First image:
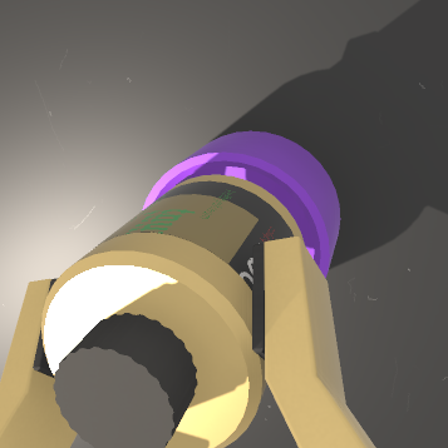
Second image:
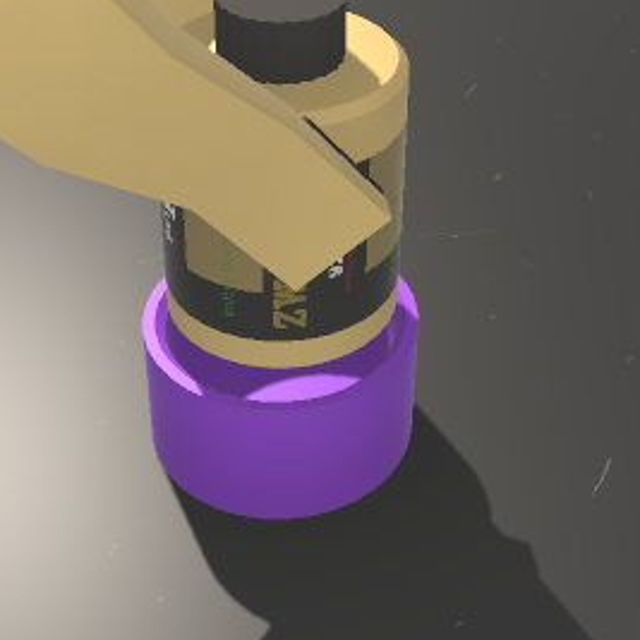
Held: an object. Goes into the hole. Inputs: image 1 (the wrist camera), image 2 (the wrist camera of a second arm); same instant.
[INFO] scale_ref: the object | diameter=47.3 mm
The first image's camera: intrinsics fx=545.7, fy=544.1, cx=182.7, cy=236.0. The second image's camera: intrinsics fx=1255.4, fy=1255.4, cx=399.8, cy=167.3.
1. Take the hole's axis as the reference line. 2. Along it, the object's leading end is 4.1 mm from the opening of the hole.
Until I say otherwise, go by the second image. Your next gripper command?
It's lined up and straight, so slide it straight in.
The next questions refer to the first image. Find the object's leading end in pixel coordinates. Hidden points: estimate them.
[223, 253]
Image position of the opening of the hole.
[228, 248]
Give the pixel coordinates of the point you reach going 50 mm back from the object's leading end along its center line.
[154, 346]
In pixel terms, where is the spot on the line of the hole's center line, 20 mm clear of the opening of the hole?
[207, 278]
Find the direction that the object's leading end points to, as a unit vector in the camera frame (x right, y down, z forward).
[0.35, -0.36, 0.87]
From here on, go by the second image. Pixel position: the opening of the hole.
[281, 314]
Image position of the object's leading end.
[283, 298]
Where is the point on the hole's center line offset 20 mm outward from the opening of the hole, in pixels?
[280, 236]
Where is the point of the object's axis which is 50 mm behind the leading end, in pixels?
[281, 87]
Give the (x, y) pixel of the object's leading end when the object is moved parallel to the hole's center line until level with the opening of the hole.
[283, 313]
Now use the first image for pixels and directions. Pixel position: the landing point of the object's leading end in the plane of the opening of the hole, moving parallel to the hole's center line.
[227, 247]
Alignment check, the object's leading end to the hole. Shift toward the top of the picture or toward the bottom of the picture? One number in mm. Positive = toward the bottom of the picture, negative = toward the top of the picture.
0.3
